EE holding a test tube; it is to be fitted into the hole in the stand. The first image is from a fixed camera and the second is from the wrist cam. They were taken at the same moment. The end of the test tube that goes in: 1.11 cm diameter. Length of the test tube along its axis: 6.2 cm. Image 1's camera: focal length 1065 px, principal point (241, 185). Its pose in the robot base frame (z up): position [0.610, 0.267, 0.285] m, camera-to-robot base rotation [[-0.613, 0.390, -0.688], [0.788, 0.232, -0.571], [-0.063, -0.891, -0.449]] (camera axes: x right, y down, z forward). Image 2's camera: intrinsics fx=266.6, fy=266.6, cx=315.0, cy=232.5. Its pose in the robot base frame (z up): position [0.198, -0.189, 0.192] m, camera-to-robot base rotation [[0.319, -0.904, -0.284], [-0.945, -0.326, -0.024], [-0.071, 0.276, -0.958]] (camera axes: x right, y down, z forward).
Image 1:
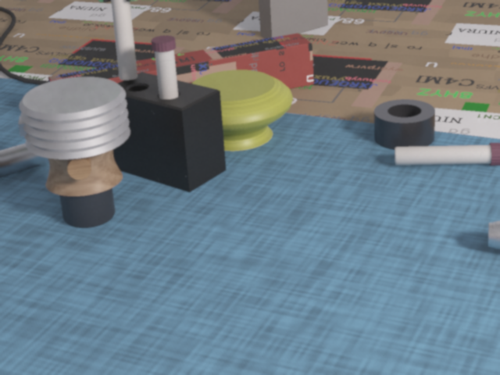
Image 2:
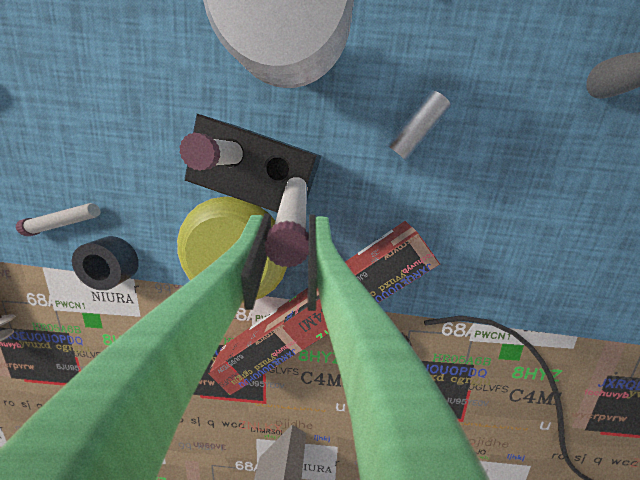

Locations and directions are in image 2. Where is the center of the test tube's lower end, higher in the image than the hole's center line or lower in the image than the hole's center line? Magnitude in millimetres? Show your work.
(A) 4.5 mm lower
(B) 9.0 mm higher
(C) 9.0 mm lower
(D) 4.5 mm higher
Leading end at (296, 187), hole at (277, 169)
Gap along the axis ≈ 1.4 mm
Pushed straight in, it lands at (296, 187)
Its miss has a component of 17.8 px down in the image
Scale that way ≈ 1.98 px/mm
Offset = 17.8 / 1.98 = 9.0 mm
Answer: C
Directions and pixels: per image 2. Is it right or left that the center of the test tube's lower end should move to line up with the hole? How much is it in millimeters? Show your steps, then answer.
Leading end at (296, 187), hole at (277, 169)
Gap along the axis ≈ 1.4 mm
Pushed straight in, it lands at (296, 187)
Its miss has a component of 19.3 px right
Scale that way ≈ 1.93 px/mm
Offset = 19.3 / 1.93 = 10.0 mm
Answer: 10.0 mm left
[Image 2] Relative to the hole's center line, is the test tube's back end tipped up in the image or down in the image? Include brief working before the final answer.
Leading end at (296, 187)
50 mm back along its center line: (289, 231)
If it were straight, that would be at (275, 204)
The difference has a component of 27.8 px down in the image
At about 2.88 px/mm, that's 27.8 / 2.88 = 9.7 mm
Its back end leans asin(9.7 / 50) = 11° that way, so its leading end points up in the image
Answer: Down
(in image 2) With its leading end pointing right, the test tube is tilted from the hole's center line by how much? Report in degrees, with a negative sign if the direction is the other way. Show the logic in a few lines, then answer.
Leading end at (296, 187)
50 mm back along its center line: (289, 231)
If it were straight, that would be at (275, 204)
The difference has a component of 12.4 px right
At about 2.92 px/mm, that's 12.4 / 2.92 = 4.2 mm
Its back end leans asin(4.2 / 50) = 5° that way, so its leading end points left
Answer: -5
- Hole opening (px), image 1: (137, 87)
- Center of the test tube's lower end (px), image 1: (128, 78)
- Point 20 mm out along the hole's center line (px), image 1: (134, 55)
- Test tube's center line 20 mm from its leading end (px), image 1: (125, 46)
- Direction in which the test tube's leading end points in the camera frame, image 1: [0.08, 0.96, 0.25]
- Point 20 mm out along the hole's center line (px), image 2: (267, 171)
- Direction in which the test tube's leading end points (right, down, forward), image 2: [-0.02, -0.46, 0.89]
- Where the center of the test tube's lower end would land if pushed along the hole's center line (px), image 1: (128, 80)
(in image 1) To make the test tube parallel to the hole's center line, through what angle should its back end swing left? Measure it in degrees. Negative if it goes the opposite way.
1
